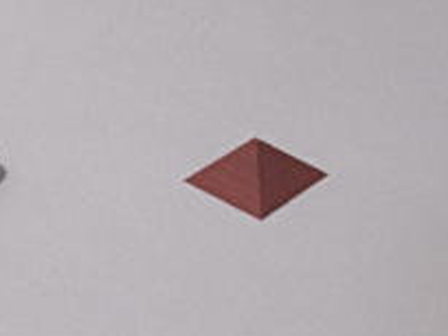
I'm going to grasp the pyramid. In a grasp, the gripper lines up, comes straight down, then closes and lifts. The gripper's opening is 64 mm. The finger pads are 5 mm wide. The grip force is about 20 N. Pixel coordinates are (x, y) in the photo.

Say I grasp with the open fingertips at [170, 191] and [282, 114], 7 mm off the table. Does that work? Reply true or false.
false
